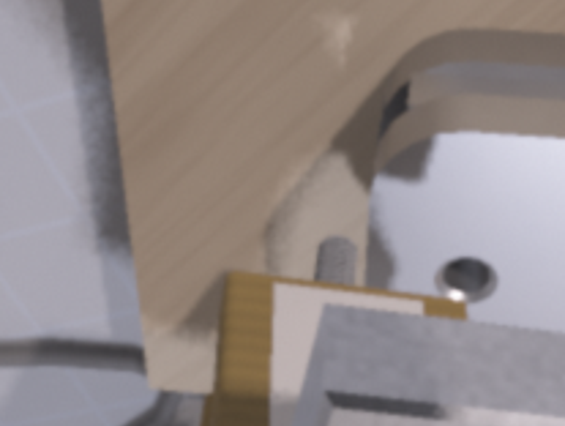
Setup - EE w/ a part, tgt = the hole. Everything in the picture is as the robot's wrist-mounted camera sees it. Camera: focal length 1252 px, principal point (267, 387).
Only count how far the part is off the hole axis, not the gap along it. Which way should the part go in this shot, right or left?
It should go right.
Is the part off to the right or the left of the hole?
It's off to the left.
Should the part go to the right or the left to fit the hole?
It should go to the right.
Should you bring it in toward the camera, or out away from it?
Out away from it
